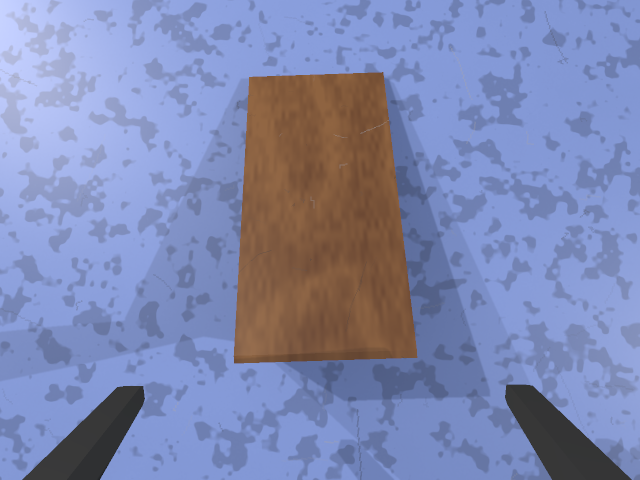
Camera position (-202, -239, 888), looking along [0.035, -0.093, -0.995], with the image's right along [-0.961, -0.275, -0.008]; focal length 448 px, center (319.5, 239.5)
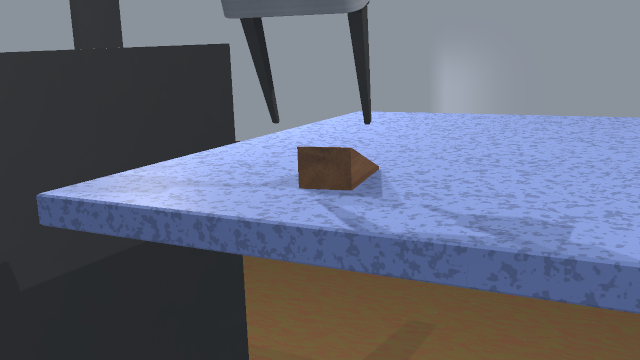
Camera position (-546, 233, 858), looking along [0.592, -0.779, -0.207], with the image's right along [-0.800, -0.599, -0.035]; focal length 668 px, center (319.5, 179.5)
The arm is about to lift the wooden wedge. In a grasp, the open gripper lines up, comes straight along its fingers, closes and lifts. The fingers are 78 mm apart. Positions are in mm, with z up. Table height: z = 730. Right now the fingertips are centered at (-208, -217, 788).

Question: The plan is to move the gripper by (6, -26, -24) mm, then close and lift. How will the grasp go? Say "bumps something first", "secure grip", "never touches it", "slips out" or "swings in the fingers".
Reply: never touches it

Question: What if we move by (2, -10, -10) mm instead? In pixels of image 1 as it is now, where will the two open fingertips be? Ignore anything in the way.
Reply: (163, 340) and (489, 338)

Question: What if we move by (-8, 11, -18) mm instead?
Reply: (187, 427) and (495, 426)

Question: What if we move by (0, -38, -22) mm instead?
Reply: (220, 235) and (505, 233)

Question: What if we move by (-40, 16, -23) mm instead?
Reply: (306, 477) and (608, 476)
